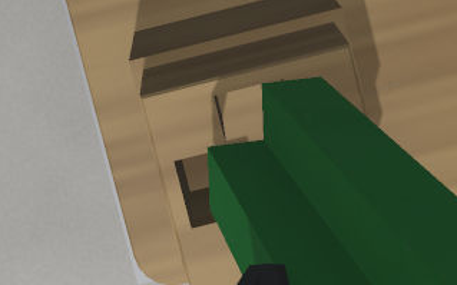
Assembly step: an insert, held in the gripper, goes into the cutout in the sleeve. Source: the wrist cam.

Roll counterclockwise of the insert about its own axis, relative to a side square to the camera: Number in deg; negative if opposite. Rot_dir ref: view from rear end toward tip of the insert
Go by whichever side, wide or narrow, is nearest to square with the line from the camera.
-34.6
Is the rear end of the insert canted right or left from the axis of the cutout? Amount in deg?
right, 10.9 degrees
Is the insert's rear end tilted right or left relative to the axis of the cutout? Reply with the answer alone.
right
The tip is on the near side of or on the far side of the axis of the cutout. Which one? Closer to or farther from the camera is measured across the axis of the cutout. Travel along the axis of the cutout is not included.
near side
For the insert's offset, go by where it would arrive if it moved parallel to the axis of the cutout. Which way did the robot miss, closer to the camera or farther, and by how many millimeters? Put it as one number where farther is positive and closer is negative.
-2.6 mm
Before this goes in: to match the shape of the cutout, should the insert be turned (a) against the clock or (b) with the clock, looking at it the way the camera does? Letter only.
a
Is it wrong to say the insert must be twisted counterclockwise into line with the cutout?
No
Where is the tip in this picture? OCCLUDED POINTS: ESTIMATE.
(294, 166)
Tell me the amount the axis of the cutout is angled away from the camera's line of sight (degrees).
25.5 degrees
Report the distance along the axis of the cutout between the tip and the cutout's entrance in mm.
5.3 mm
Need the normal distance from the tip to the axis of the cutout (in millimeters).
4.6 mm
